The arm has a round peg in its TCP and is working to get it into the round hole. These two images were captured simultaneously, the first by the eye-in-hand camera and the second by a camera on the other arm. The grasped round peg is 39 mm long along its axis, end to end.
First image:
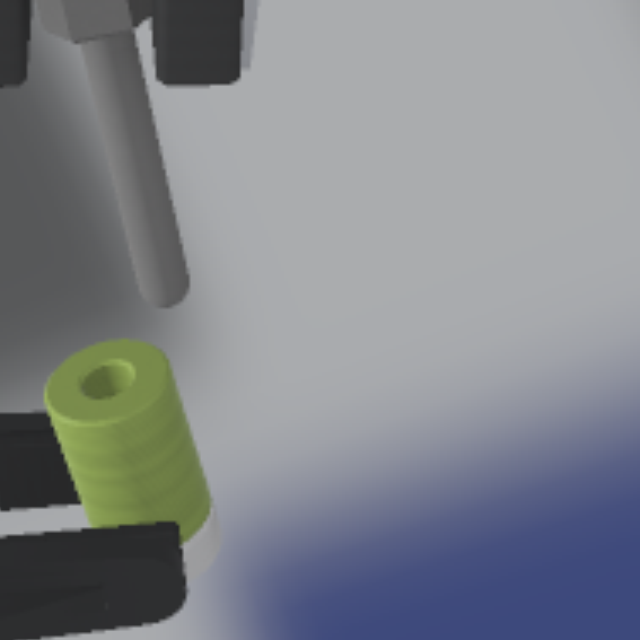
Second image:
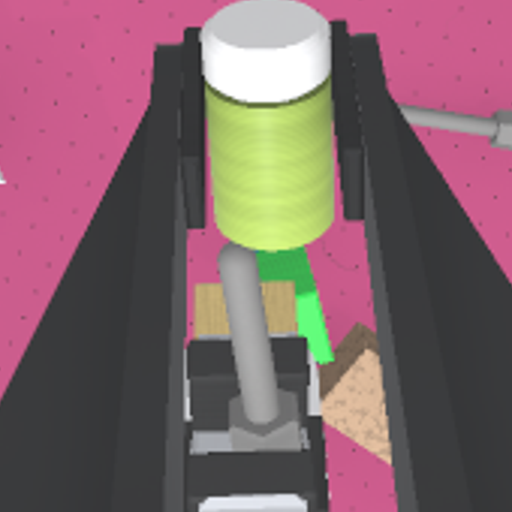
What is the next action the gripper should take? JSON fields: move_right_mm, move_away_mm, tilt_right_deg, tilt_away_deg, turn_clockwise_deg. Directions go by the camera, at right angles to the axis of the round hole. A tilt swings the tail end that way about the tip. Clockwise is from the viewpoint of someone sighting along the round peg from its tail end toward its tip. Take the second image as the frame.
{"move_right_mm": 4.8, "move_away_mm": -8.9, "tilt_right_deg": -4, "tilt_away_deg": -3, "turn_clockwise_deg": 0}
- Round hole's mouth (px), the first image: [106, 378]
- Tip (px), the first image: [168, 303]
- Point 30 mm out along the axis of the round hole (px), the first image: [19, 123]
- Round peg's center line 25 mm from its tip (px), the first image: [111, 56]
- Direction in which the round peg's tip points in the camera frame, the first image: [0.23, 0.89, 0.39]
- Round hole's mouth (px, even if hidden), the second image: [274, 215]
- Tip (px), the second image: [234, 245]
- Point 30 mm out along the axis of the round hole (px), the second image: [285, 416]
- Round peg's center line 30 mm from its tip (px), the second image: [264, 418]
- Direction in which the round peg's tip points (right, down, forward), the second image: [-0.12, -0.84, -0.53]
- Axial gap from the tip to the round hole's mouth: 10.7 mm
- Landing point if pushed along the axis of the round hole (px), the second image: [229, 171]
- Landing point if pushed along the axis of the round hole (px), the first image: [195, 392]
